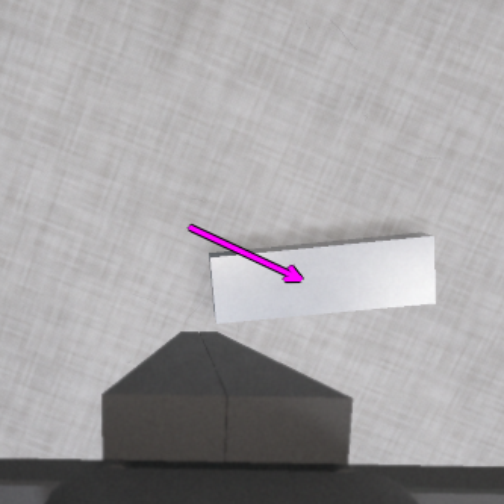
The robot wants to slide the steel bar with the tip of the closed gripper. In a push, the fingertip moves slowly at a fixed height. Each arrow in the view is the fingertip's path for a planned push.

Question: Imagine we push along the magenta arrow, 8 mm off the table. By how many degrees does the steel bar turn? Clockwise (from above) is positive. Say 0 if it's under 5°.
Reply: -24
